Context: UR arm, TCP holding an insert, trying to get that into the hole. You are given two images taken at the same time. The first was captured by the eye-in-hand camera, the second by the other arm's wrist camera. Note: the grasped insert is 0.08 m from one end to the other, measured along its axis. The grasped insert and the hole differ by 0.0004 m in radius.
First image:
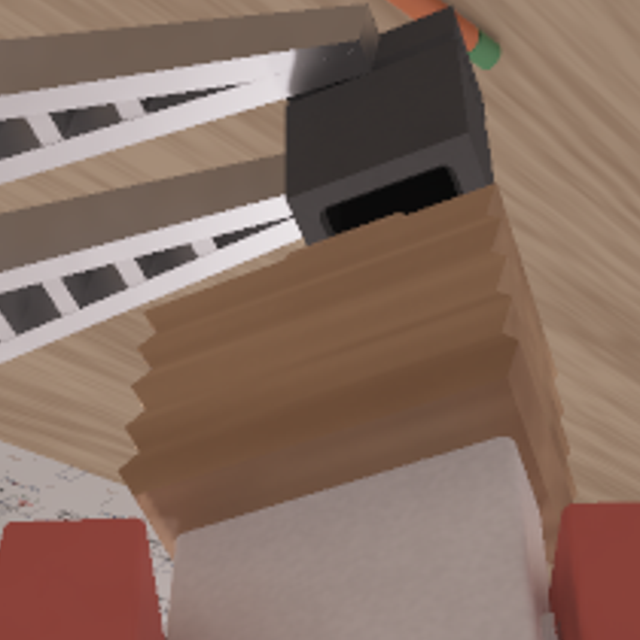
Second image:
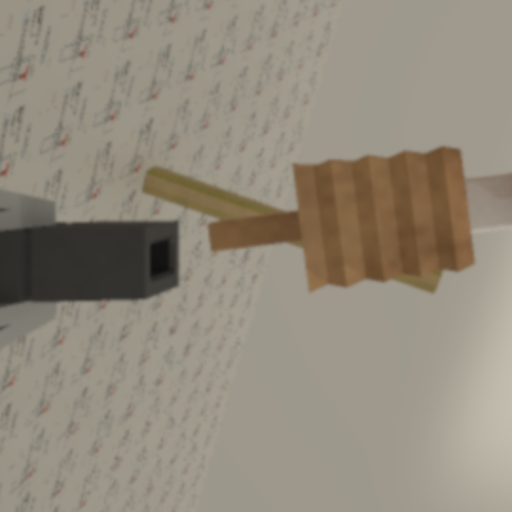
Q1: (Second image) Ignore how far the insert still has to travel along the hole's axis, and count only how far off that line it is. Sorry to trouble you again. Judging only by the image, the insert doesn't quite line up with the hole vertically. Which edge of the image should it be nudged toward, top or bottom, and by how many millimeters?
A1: Bottom, 3.5 mm
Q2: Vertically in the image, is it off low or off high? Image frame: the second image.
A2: High
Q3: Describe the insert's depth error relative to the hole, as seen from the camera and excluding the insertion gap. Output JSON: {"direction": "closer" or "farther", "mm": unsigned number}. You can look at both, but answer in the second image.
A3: {"direction": "closer", "mm": 3.5}
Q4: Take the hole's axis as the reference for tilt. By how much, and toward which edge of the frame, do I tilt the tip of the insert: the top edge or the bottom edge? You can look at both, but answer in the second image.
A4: 6.9° toward the top edge
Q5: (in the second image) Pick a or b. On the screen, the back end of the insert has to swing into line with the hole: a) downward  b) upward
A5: a
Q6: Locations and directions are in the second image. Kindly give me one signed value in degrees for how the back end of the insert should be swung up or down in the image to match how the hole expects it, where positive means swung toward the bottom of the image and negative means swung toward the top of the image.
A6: +6.9°
